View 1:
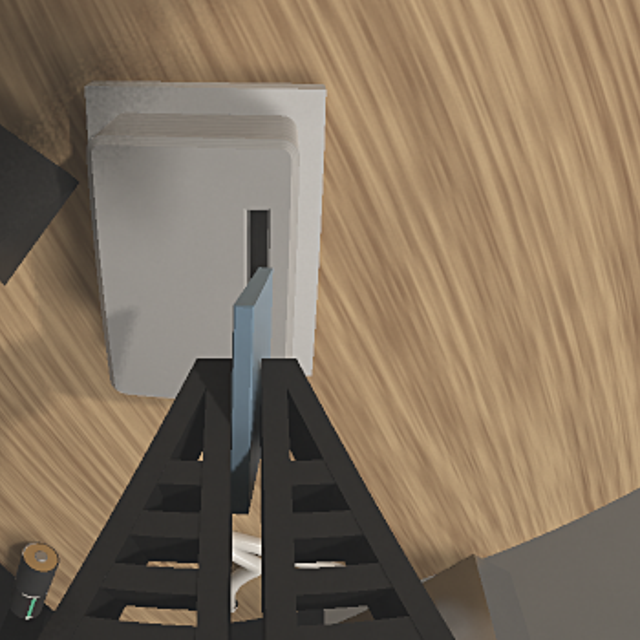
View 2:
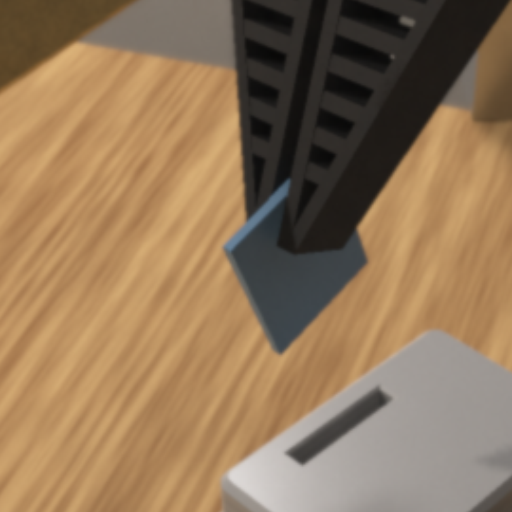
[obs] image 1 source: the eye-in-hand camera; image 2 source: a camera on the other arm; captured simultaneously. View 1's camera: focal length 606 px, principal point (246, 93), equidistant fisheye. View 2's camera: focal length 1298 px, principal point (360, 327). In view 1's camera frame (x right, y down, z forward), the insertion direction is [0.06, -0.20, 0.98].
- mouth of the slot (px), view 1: (256, 270)
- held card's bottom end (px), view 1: (264, 343)
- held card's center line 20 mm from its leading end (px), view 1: (251, 382)
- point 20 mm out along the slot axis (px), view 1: (251, 325)
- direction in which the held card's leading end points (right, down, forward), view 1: [0.10, 0.16, 0.98]
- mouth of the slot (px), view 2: (342, 424)
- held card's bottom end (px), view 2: (321, 306)
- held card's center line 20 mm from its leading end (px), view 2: (295, 241)
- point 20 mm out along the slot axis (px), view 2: (343, 346)
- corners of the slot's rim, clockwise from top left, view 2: (288, 453), (380, 387), (394, 396), (302, 463)
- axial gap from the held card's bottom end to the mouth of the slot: 0.0302 m
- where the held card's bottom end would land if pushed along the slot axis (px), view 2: (321, 426)
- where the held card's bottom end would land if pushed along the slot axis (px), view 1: (269, 255)
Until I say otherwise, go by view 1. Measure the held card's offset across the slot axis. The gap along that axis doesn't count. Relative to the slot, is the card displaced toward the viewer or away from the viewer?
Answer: Toward the viewer
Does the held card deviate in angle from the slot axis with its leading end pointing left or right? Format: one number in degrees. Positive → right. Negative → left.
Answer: 3.7
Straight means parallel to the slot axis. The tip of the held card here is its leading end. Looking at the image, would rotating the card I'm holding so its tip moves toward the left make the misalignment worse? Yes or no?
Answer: No
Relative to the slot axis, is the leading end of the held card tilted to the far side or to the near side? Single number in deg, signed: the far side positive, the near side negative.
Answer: 21.0
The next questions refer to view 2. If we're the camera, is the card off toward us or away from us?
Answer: toward us
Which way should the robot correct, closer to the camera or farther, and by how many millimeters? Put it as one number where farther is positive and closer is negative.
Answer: +0.7 mm
